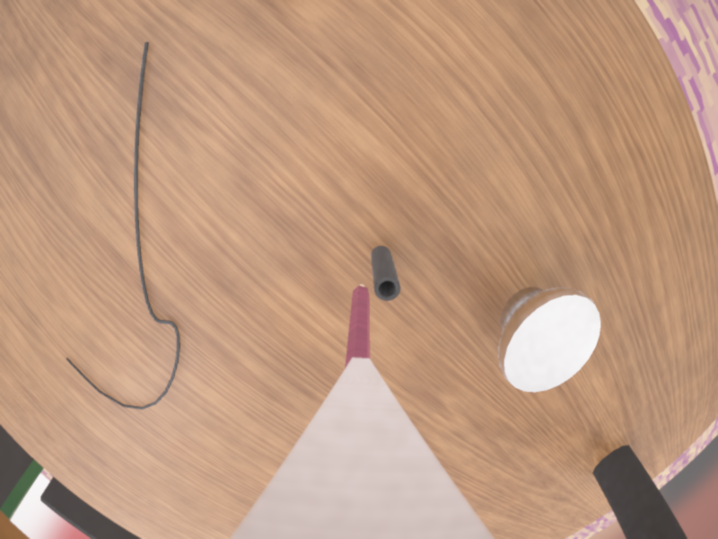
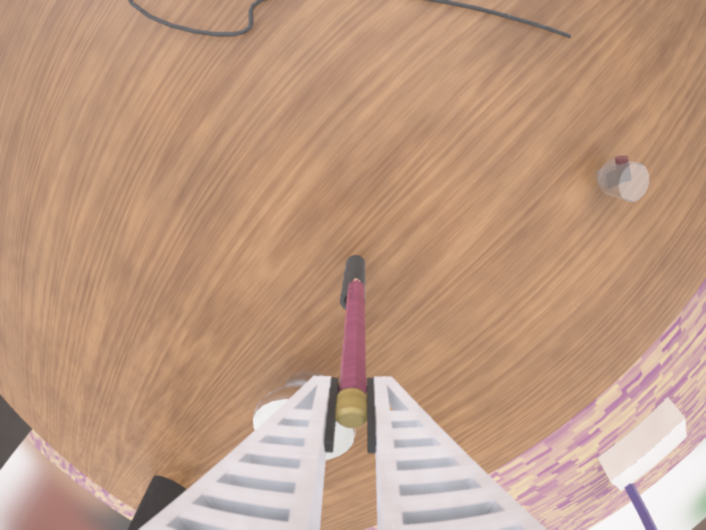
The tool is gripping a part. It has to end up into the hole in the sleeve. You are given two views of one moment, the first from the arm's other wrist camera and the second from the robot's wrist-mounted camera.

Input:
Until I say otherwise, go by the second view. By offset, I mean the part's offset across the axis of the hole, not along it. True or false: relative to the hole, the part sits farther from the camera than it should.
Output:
False
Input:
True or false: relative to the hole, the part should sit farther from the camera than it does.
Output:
True
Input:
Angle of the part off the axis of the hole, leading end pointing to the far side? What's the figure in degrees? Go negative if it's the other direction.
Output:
1
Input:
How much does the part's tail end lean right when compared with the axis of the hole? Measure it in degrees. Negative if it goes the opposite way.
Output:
1
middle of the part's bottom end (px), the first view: (361, 284)
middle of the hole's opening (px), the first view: (387, 289)
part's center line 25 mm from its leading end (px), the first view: (360, 308)
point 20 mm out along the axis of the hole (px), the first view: (391, 308)
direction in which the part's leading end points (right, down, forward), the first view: [0.01, -0.35, 0.94]
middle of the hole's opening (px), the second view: (352, 301)
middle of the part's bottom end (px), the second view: (356, 278)
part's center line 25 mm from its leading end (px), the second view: (355, 302)
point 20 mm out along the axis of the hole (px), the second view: (350, 322)
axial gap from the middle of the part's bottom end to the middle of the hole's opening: 0.2 mm
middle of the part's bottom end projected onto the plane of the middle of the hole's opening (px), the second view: (356, 278)
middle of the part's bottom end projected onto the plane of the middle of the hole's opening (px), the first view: (361, 284)
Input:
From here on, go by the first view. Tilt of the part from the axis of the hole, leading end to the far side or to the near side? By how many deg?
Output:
far side, 1°
